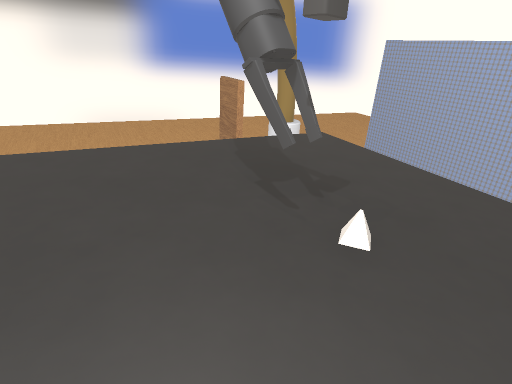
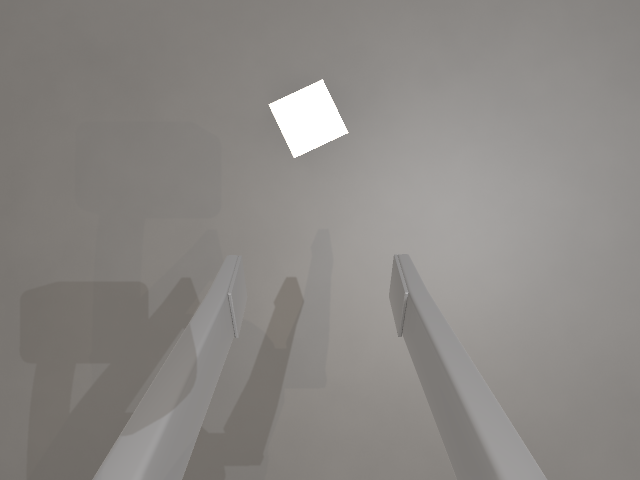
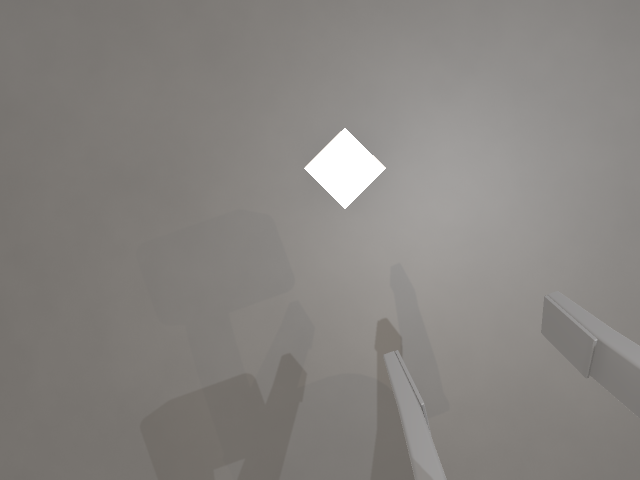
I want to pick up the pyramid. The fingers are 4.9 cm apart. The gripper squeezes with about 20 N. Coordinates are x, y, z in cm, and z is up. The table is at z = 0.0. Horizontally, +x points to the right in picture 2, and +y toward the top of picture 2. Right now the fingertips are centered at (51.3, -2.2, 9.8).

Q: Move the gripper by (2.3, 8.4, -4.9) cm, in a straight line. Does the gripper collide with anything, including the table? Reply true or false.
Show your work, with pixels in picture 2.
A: Path of the gripper's tip: (318, 276) to (367, 89)
Height above the table: 9.8 cm to 4.9 cm
Nothing is in the way.
Answer: false
